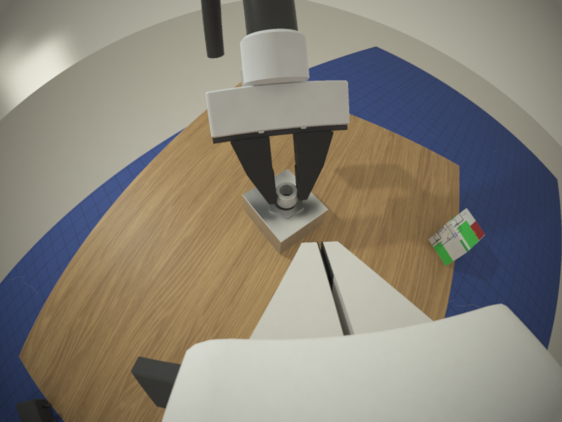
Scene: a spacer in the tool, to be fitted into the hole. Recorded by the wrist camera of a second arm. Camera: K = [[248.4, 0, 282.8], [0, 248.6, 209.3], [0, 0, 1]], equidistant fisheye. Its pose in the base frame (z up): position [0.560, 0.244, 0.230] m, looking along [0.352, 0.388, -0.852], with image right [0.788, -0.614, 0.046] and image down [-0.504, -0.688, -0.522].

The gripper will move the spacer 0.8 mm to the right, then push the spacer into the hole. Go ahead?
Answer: No. That move goes the wrong way. Tilt the spacer's back end 2.7° to the right, pivoting on its leading end. Move the spacer 0.8 mm to the left. Then slide it straight in.

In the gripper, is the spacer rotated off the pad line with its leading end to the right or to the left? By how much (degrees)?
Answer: 0.0°

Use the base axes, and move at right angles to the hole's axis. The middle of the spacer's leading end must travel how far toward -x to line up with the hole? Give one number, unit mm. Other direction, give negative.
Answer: 0.8

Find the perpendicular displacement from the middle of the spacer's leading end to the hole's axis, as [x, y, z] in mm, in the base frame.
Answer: [-0.8, 0.2, 0.0]

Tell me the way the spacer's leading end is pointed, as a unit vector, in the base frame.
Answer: [0.03, -0.03, -1.00]

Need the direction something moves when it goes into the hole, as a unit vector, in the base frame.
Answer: [0.00, 0.00, -1.00]

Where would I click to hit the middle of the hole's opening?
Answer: [285, 200]

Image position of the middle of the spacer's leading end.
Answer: [286, 199]

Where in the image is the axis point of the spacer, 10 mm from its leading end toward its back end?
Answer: [286, 193]

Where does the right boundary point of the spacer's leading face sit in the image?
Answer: [296, 200]

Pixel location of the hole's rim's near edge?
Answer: [284, 209]

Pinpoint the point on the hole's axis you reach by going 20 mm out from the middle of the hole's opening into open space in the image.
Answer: [286, 188]

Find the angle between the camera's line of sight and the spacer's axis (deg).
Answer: 34.3

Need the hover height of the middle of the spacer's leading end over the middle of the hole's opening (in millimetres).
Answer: 1.7

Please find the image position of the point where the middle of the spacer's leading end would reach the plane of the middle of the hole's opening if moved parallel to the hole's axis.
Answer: [286, 200]
